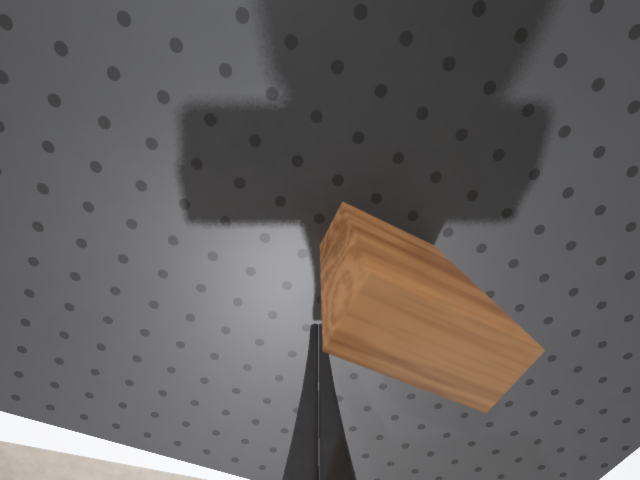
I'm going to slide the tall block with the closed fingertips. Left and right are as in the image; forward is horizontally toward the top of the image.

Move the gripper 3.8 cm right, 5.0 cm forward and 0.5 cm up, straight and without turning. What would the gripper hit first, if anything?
The tall block

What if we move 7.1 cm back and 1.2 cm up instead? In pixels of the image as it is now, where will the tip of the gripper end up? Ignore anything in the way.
[318, 464]

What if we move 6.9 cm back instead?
[317, 436]

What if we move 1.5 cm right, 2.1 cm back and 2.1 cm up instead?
[355, 405]

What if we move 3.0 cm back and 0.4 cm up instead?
[318, 388]
